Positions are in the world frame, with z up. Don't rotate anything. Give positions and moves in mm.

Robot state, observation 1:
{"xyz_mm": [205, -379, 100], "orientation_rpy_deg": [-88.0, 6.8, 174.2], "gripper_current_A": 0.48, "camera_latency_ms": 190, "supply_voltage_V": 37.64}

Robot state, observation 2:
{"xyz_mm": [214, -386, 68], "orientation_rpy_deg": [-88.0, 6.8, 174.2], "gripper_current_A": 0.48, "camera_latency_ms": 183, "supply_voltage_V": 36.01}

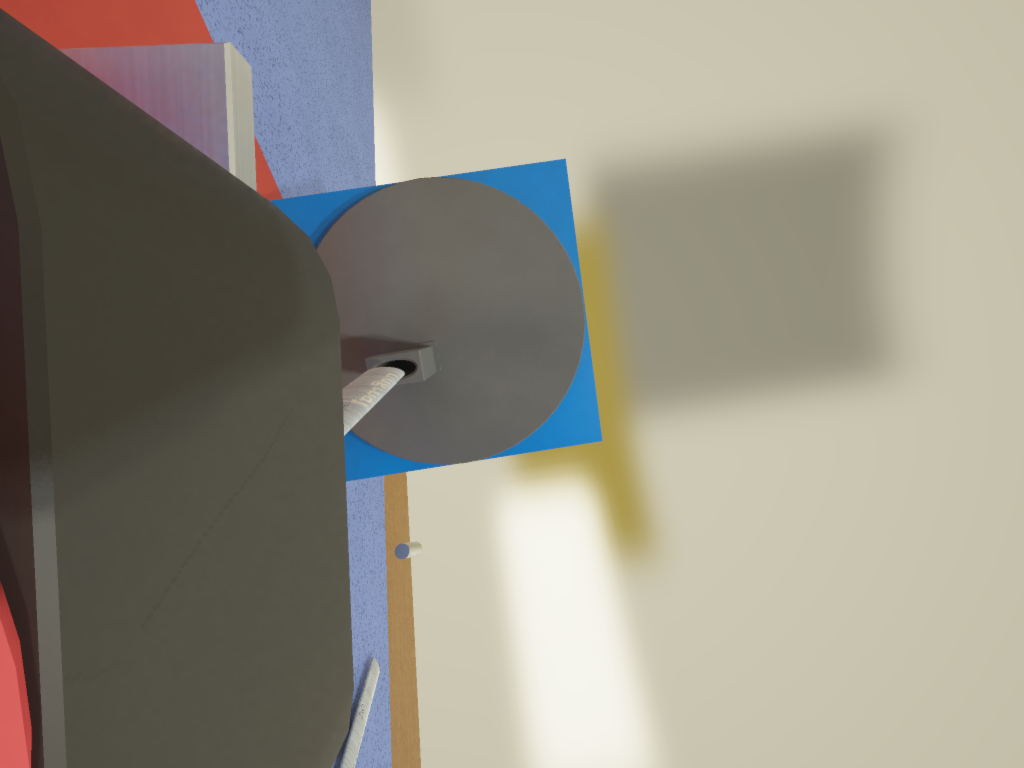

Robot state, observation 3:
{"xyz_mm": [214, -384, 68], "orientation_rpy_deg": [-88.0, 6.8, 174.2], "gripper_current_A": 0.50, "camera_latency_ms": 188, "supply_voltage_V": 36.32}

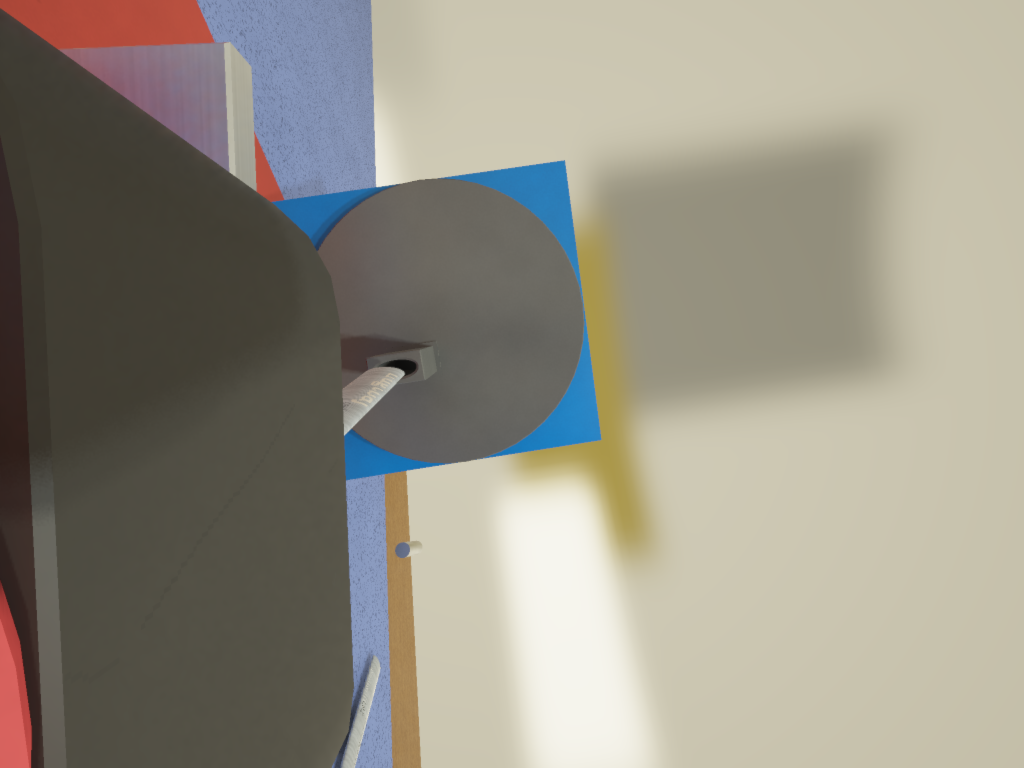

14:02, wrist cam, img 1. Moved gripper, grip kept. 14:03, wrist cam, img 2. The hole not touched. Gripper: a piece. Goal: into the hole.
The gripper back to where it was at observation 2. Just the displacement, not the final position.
[0, -2, 0]
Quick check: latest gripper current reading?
0.50 A
